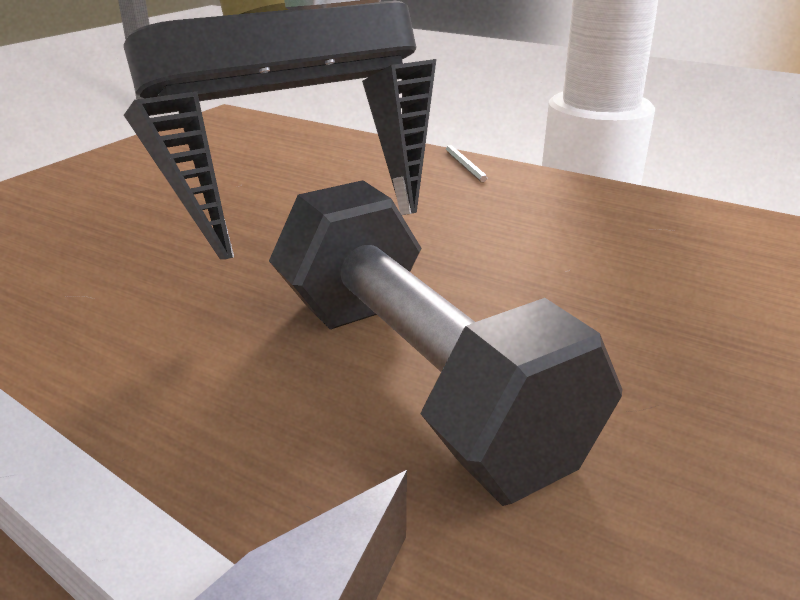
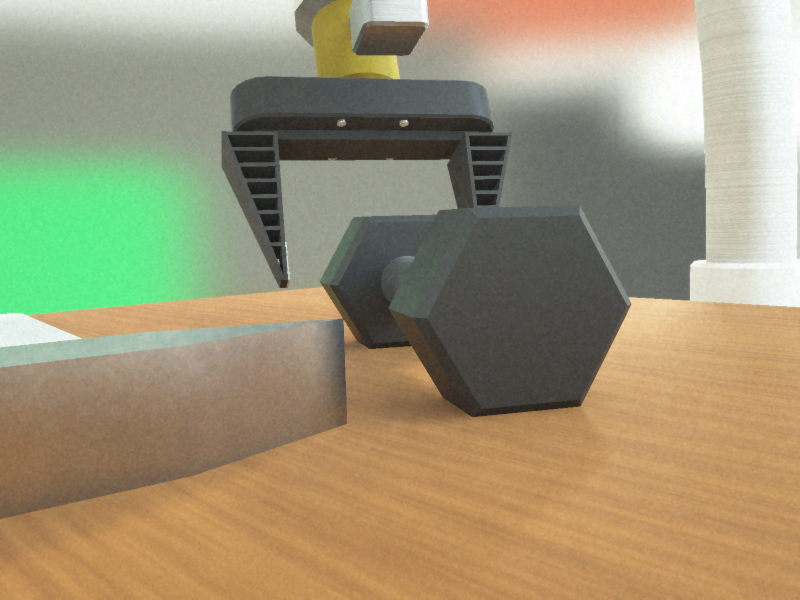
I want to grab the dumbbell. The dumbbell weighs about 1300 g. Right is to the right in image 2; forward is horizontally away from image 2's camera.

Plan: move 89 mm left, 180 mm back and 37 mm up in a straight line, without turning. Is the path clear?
No
